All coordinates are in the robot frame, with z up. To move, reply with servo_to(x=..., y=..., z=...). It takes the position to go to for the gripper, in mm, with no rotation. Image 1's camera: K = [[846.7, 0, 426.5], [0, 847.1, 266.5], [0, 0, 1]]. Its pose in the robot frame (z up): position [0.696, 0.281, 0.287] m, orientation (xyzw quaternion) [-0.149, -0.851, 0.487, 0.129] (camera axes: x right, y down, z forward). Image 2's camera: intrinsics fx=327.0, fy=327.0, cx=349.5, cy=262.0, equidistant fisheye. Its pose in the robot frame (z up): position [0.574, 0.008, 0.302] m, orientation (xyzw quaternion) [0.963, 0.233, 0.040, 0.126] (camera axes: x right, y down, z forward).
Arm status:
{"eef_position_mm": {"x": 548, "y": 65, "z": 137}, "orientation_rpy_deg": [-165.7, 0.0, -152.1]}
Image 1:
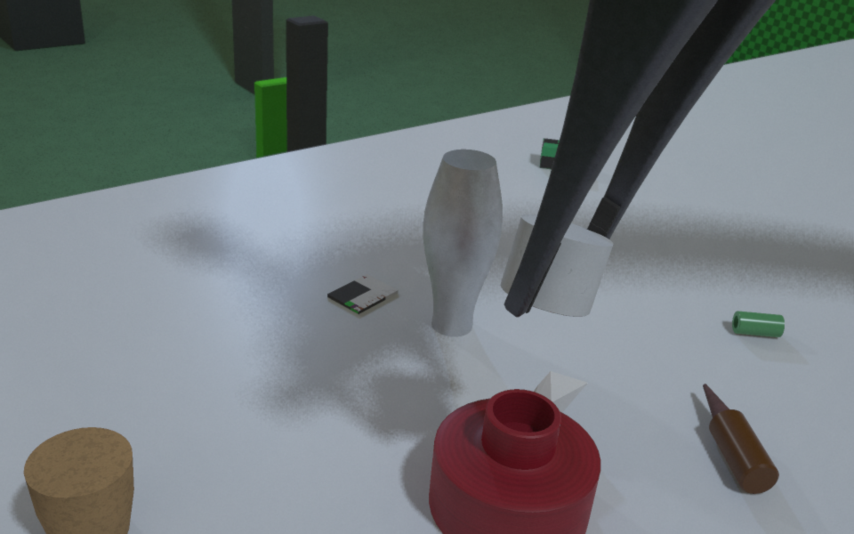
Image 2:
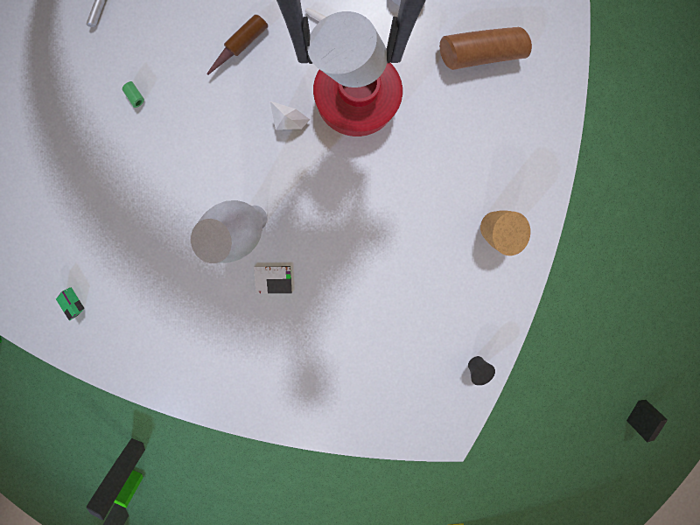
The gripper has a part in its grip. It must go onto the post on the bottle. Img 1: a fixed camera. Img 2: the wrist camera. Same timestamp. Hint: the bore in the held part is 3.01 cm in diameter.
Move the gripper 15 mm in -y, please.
servo_to(x=548, y=50, z=137)

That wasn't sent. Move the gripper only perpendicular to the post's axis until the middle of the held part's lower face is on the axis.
servo_to(x=551, y=68, z=137)
